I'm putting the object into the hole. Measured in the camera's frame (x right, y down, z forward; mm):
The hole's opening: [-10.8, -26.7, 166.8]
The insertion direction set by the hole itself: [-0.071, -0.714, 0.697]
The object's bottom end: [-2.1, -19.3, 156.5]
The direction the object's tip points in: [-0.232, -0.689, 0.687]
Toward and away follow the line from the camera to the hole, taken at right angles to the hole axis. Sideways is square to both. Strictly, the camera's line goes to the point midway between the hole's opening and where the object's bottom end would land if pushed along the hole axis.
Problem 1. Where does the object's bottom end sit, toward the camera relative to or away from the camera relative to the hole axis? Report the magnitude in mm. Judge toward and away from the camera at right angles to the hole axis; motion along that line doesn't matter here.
Toward, 2.0 mm
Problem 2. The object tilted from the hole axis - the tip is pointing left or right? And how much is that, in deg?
Left, 9.4°
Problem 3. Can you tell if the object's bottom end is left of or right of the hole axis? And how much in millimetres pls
Right, 7.9 mm
